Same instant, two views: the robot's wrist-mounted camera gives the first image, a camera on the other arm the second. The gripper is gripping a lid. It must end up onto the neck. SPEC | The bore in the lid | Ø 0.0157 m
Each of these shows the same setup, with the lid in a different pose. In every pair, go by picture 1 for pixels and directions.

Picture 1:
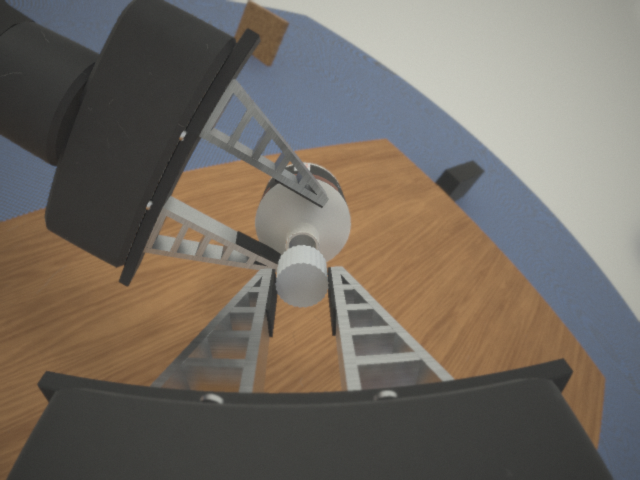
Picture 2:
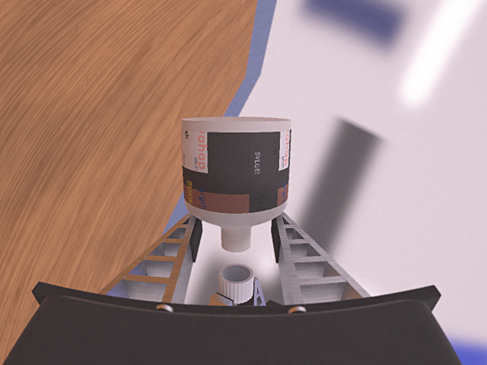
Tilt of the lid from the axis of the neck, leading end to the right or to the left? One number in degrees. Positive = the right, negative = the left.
0
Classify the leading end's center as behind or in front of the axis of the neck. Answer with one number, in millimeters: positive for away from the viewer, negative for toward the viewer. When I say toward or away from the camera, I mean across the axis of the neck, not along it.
0.0
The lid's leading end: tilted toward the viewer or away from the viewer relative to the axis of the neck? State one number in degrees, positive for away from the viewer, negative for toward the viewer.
0

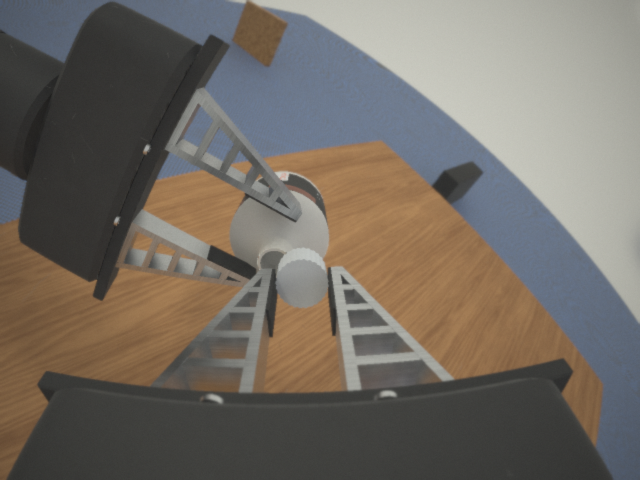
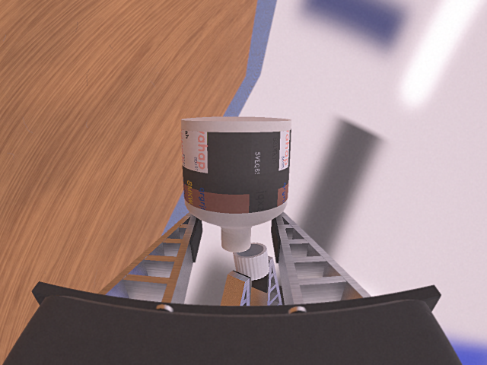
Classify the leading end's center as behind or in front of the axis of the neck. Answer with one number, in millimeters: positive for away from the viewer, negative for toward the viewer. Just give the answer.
-2.5
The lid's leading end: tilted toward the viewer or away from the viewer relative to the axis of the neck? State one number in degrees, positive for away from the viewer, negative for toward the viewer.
10

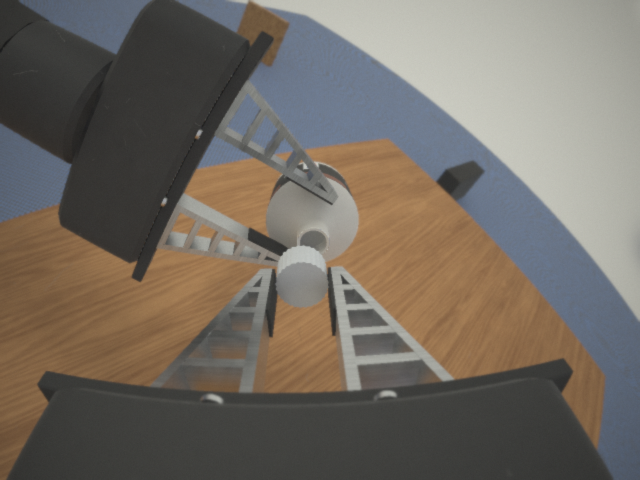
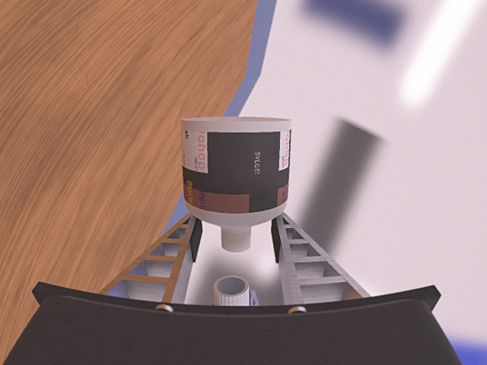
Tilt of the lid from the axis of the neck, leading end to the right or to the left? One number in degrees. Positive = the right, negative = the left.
-1
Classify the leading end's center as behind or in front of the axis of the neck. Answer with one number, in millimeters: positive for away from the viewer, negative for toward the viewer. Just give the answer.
-0.2
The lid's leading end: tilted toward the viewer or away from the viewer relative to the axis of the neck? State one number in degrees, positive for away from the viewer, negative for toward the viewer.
2

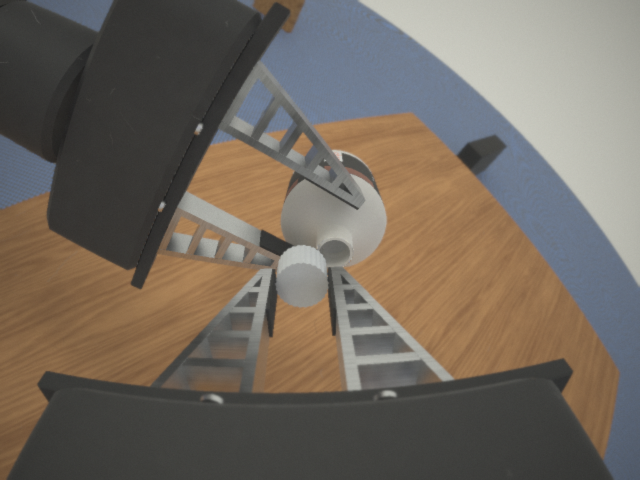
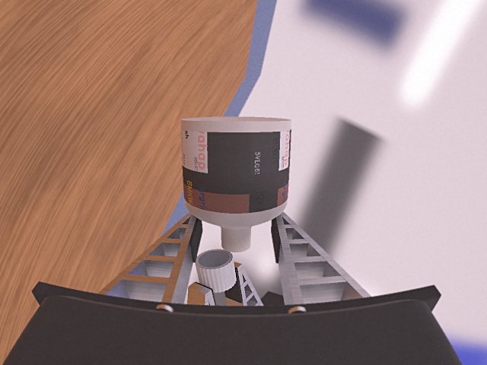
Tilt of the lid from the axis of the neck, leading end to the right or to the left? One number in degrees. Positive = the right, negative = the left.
-3
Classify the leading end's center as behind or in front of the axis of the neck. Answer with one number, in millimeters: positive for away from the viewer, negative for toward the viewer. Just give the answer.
4.8
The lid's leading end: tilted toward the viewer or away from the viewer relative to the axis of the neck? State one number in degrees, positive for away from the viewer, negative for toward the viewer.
6

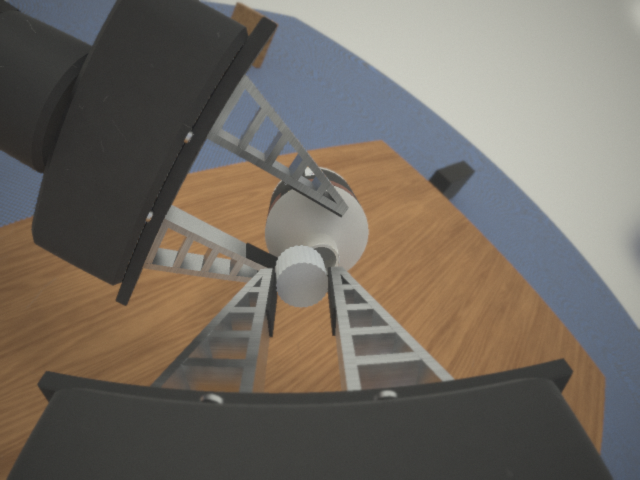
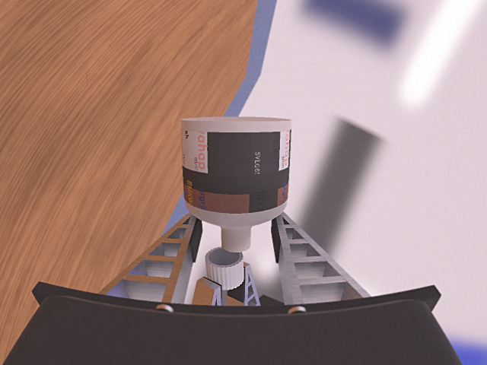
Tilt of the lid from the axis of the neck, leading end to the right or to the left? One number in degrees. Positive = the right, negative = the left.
-3
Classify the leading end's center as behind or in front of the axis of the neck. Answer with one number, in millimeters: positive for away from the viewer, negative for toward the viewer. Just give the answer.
0.5
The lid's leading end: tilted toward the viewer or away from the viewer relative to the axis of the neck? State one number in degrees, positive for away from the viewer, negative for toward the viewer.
0
